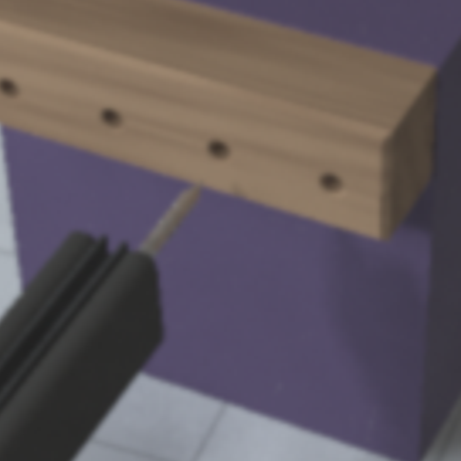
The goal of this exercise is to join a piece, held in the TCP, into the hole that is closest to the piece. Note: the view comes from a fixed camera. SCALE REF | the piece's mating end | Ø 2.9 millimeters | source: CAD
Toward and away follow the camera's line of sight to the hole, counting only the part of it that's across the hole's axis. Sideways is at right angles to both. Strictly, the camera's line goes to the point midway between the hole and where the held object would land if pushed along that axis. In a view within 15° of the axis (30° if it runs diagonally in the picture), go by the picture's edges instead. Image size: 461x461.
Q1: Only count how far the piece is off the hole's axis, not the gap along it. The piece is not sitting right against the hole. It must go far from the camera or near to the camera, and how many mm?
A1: Near to the camera, by 1.3 mm.
